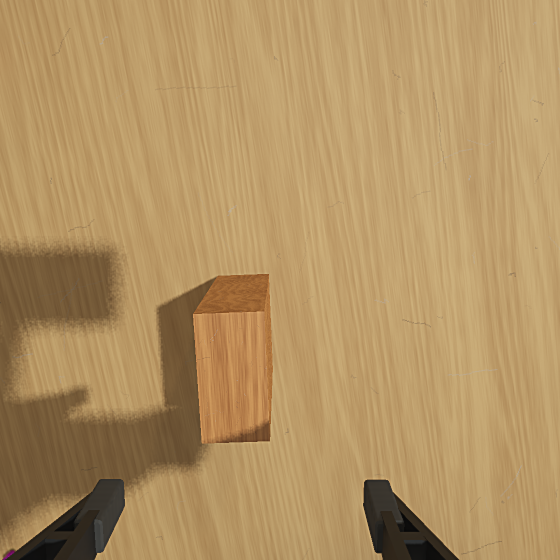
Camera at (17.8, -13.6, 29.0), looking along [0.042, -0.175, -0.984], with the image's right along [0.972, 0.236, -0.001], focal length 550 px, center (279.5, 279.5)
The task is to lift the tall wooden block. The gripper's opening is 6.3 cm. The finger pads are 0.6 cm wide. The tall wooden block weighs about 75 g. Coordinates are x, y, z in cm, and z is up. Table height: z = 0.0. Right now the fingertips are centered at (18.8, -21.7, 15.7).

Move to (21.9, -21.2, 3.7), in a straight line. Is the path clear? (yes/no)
no

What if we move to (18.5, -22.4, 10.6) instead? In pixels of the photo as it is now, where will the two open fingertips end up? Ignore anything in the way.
(155, 426) and (331, 427)

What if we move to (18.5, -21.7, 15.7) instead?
(114, 490) and (352, 491)
